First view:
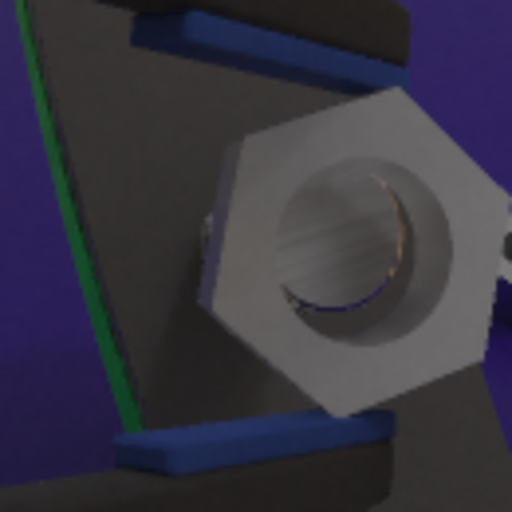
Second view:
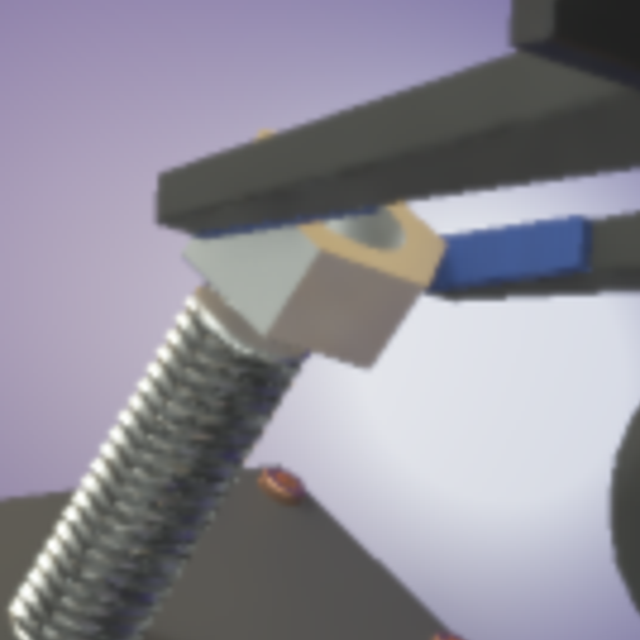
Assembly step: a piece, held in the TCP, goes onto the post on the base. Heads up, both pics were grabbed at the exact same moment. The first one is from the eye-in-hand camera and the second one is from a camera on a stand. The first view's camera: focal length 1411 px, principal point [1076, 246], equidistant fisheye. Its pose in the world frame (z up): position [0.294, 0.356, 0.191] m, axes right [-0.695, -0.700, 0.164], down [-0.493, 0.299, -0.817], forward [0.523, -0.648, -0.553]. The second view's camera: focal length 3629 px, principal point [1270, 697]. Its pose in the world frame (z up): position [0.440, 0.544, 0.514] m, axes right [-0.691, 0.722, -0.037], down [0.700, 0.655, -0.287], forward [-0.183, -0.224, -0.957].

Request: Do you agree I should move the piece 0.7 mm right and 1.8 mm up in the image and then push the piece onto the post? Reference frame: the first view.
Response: Yes. It's already straight, so go ahead.
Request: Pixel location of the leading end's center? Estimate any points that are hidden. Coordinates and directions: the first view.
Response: [335, 250]
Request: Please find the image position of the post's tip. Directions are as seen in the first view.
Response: [332, 234]
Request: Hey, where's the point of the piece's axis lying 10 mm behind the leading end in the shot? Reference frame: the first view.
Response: [356, 251]
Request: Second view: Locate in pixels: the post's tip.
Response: [255, 318]
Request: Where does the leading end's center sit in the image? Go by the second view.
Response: [288, 293]
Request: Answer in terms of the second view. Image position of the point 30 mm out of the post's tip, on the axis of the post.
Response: [370, 121]
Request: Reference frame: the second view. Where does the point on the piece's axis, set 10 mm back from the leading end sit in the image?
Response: [329, 229]
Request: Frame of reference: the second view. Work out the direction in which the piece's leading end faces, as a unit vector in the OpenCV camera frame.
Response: [-0.59, 0.73, 0.35]
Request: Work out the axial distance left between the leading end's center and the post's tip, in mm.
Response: 4.9 mm
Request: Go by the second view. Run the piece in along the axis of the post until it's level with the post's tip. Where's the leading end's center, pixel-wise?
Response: [269, 324]
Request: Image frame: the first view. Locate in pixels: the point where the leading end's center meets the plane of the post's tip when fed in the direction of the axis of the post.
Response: [325, 251]
